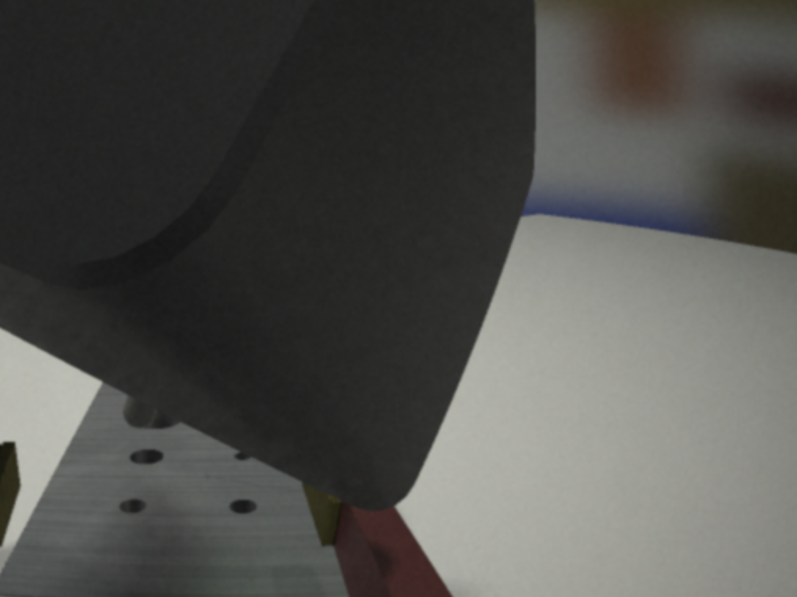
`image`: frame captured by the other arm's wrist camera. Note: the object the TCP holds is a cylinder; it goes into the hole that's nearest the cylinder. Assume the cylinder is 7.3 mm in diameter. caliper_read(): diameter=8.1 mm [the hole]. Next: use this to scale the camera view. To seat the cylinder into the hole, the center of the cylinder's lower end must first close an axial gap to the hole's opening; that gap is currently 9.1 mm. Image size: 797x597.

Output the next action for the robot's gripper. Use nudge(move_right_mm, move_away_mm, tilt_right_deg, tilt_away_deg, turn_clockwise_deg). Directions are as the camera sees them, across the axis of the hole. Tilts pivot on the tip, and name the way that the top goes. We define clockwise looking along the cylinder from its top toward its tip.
nudge(2.3, 2.7, -21, -7, 0)

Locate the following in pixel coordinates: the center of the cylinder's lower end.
(134, 426)

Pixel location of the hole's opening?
(146, 456)

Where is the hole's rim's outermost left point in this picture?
(129, 457)

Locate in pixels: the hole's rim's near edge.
(147, 464)

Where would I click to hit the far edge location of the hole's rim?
(145, 449)

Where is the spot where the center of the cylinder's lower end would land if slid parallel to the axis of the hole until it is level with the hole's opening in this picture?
(137, 462)
